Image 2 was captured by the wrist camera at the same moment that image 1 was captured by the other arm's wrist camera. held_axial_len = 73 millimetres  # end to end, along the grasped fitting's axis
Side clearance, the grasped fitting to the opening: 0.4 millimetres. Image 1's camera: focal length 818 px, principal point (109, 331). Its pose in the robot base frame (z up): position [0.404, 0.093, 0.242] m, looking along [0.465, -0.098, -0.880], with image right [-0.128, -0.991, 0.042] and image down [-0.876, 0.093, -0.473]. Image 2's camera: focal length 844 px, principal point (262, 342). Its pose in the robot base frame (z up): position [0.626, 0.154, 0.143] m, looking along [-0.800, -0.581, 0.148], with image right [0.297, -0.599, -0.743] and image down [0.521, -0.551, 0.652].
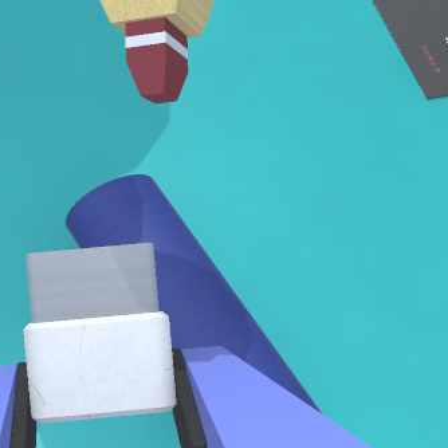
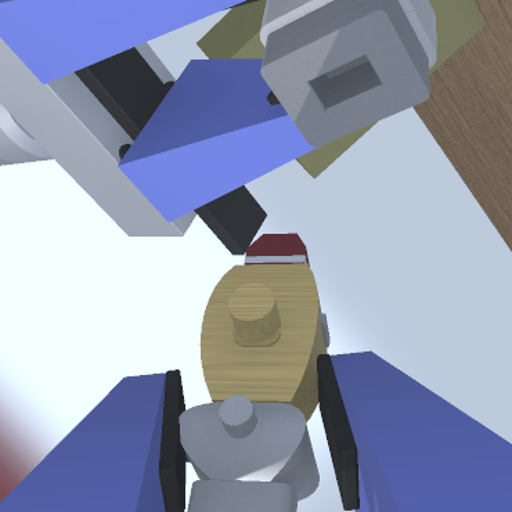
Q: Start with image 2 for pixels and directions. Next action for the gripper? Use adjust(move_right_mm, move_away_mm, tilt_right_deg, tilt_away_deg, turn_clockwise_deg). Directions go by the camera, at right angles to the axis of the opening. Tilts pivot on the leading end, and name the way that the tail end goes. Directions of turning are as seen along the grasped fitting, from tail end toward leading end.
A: adjust(8.3, -21.0, 0, -4, -23)

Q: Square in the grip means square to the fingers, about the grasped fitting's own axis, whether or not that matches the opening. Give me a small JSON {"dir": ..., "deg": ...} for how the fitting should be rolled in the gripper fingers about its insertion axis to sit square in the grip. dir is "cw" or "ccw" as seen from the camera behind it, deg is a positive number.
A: {"dir": "cw", "deg": 7}

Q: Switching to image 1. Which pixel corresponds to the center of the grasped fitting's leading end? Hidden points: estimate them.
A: (159, 98)

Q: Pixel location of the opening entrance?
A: (89, 253)

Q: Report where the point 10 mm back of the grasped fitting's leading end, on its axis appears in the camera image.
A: (157, 30)

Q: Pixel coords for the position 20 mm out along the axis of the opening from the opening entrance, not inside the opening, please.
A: (79, 137)

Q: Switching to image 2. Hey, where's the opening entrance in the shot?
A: (344, 83)

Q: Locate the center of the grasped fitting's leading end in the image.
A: (281, 240)

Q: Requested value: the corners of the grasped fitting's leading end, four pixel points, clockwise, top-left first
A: (262, 234), (297, 233), (299, 246), (266, 246)

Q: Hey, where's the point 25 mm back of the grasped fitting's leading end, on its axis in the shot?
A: (265, 349)

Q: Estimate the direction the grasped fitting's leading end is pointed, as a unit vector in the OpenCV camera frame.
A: [0.12, -0.82, 0.56]

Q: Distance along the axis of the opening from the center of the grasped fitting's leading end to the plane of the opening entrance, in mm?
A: 20.8 mm

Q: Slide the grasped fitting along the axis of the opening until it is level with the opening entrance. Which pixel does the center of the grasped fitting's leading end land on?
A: (291, 168)

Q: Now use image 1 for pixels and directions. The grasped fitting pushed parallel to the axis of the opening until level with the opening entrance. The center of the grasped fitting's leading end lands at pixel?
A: (171, 237)

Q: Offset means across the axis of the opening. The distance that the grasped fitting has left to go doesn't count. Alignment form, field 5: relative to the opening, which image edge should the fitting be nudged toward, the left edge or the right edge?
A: Left edge

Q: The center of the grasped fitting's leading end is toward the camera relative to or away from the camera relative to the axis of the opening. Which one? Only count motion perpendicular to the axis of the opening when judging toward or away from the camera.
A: Toward

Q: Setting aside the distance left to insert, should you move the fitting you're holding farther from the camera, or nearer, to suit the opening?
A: Farther
